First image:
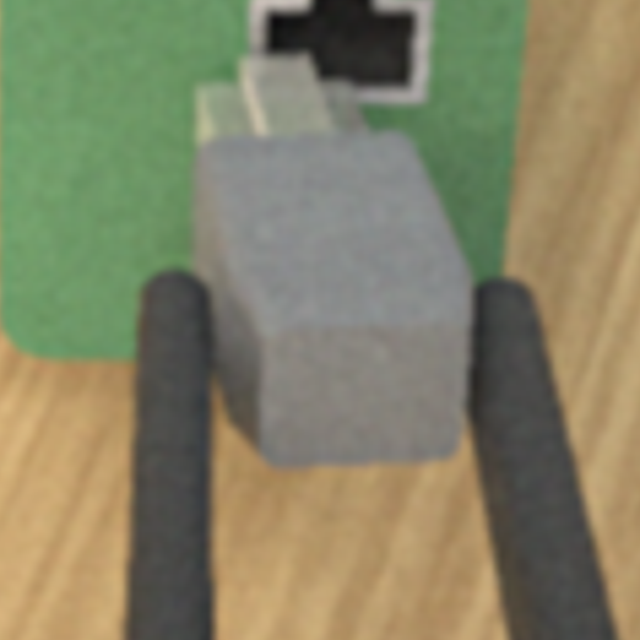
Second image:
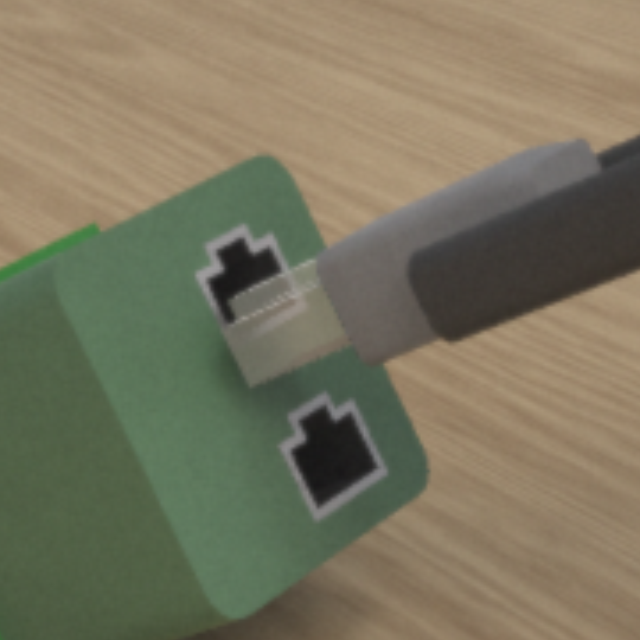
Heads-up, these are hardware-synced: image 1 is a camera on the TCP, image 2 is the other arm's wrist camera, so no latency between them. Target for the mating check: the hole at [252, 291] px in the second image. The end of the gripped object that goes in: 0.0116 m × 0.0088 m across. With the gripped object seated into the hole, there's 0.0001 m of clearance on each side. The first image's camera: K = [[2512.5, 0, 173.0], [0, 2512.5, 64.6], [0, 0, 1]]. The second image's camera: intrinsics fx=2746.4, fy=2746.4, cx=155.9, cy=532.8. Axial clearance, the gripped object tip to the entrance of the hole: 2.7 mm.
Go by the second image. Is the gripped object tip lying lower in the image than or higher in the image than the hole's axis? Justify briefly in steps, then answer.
Tip at (262,342), hole at (252,291)
Gap along the axis ≈ 2.7 mm
Pushed straight in, it lands at (244,349)
Its miss has a component of 50.3 px down in the image
Scale that way ≈ 9.5 px/mm
Offset = 50.3 / 9.5 = 5.3 mm
Answer: lower

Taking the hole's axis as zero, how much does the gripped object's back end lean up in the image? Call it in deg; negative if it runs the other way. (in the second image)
1

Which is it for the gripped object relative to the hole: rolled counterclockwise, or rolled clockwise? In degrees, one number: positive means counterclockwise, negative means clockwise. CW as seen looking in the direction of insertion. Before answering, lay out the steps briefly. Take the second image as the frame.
Across its tip, its midline runs from (243,304) to (281,379)
Matched to the hole, that would run from (243,304) to (280,379)
So it's rolled about 0°
Answer: 0

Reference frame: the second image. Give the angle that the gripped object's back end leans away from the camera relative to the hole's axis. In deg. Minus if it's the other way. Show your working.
Tip at (262,342)
10 mm back along its center line: (335,309)
If it were straight, that would be at (330,313)
The difference has a component of 5.7 px farther from the camera
At about 6.27 px/mm, that's 5.7 / 6.27 = 0.9 mm
Its back end leans asin(0.9 / 10) = 5° that way, so its tip points closer to the camera
Answer: 5

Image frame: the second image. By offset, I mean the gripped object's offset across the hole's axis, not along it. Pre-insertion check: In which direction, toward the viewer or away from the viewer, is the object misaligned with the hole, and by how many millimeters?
Toward the viewer, 4.8 mm

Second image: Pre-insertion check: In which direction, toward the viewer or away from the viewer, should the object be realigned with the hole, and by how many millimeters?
Away from the viewer, 4.8 mm
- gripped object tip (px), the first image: (271,119)
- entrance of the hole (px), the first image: (339,48)
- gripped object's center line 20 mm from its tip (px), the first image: (312,241)
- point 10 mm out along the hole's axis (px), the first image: (349,103)
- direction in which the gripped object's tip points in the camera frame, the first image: [-0.11, -0.41, 0.91]
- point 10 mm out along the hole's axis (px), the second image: (319,261)
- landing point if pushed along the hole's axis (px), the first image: (270,104)

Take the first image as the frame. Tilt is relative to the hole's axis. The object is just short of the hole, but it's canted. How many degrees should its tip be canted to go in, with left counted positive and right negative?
-5°

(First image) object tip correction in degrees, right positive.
5
